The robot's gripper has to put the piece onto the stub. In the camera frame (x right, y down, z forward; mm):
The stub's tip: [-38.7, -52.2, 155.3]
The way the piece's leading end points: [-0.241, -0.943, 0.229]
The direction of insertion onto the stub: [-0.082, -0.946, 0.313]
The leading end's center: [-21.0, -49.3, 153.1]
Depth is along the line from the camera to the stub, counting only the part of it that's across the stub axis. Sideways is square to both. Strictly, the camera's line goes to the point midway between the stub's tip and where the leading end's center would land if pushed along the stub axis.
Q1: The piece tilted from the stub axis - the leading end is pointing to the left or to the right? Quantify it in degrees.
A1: 10° left
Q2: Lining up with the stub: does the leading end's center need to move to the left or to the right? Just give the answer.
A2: left
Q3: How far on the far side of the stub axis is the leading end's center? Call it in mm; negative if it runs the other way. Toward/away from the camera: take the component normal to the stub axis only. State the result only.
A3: -4
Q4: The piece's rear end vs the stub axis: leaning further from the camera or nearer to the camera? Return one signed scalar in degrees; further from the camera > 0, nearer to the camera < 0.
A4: 3
